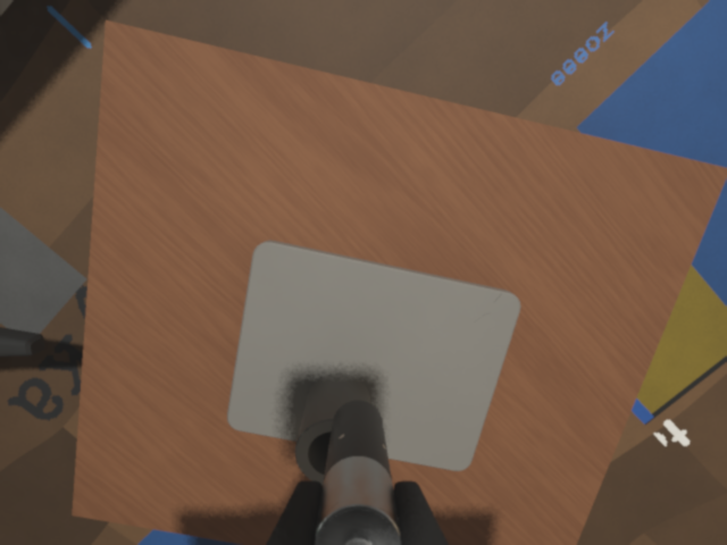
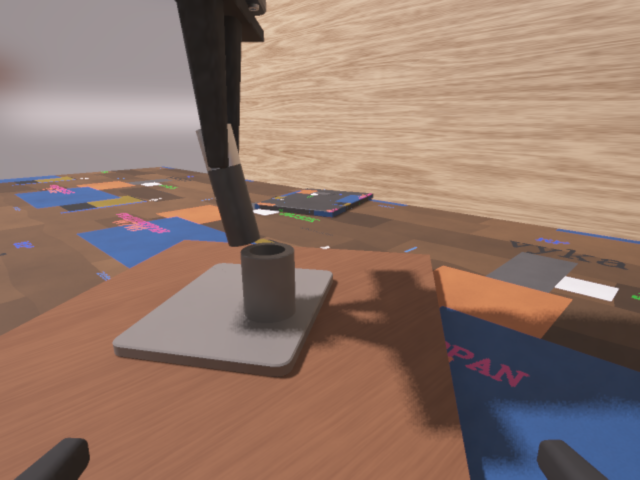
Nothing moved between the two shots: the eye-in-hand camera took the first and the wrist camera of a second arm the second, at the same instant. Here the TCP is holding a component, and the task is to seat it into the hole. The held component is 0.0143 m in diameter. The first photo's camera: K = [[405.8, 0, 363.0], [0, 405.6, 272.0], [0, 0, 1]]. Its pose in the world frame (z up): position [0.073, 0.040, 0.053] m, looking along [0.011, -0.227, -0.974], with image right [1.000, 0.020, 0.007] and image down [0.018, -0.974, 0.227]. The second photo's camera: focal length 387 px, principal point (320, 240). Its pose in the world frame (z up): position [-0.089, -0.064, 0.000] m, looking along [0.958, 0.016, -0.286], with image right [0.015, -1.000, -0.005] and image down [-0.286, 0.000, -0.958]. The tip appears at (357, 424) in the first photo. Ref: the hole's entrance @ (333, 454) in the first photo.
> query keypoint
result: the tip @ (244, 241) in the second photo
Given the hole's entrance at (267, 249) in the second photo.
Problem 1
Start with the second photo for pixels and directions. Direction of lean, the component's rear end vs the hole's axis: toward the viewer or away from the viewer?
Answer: away

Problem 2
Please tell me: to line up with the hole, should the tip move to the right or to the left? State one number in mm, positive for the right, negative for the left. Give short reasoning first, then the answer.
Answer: Tip at (244, 241), hole at (267, 249)
Gap along the axis ≈ 1.5 mm
Pushed straight in, it lands at (245, 245)
Its miss has a component of 22.1 px to the left
Scale that way ≈ 2.33 px/mm
Offset = 22.1 / 2.33 = 9.5 mm
Answer: +9.5

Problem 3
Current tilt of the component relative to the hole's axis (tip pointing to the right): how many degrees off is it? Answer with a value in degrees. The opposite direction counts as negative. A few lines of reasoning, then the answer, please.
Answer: Tip at (244, 241)
30 mm back along its center line: (226, 175)
If it were straight, that would be at (240, 173)
The difference has a component of 14.4 px to the left
At about 2.43 px/mm, that's 14.4 / 2.43 = 5.9 mm
Its rear end leans asin(5.9 / 30) = 11° that way, so its tip points to the right
Answer: +11

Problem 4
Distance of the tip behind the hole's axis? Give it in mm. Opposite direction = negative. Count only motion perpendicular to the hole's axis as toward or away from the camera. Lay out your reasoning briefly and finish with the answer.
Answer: The second photo: tip at (244, 241), hole at (267, 249)
The first photo: tip at (357, 424), hole at (333, 454)
Let g be the gap along the axis, d the offset away from the second photo's camera, and s the offset to the right in the second photo
s ≈ -9.5 mm
In the second photo it looks 4.0 mm out along the axis: 0.95 g + 0.31 d + 0.01 s = 4.0
In the first photo it looks 5.9 mm across the axis (right is positive): 0.96 d + 0.27 s = 5.9
Solving: g = 1.4 mm, d = 8.8 mm
Answer: +8.8

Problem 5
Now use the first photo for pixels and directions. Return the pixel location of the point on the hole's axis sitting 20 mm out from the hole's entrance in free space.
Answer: (328, 508)

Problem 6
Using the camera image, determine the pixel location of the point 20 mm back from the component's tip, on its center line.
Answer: (357, 458)

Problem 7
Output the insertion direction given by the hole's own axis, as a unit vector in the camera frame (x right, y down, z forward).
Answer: [-0.01, -0.23, 0.97]

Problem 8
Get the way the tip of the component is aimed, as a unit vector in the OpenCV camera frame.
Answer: [-0.01, -0.03, 1.00]

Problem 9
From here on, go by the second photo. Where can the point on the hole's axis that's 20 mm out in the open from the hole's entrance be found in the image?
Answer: (265, 203)

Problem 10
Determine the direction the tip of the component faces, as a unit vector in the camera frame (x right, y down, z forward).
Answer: [0.21, 0.94, 0.27]

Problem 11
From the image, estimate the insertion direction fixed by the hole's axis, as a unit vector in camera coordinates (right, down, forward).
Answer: [0.01, 0.96, 0.29]

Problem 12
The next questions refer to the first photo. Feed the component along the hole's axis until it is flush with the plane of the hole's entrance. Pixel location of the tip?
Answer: (357, 421)

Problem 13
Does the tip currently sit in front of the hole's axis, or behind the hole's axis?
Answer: in front

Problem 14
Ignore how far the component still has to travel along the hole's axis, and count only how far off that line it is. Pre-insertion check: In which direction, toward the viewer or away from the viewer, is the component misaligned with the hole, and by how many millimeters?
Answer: Toward the viewer, 11.2 mm
